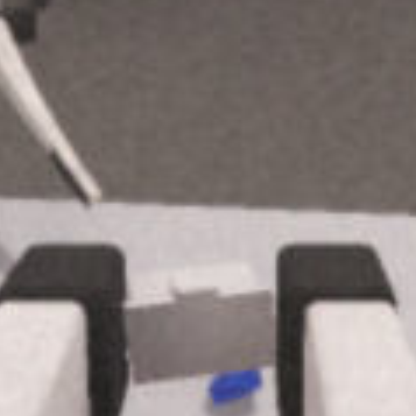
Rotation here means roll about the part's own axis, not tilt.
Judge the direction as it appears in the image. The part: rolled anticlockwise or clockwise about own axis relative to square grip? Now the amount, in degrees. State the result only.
5° anticlockwise
